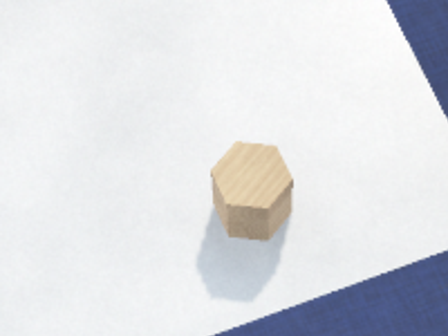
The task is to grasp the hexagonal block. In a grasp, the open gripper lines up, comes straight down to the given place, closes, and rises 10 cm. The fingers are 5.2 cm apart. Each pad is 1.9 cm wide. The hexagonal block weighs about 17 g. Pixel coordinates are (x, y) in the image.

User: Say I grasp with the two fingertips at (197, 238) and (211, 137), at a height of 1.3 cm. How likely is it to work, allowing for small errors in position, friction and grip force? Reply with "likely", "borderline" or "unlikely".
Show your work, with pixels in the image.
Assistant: Way in: clear.
The fingers overlap it by 1.9 cm from their tips.
They only catch its edge, so the first finger pushes it aside.
Answer: unlikely
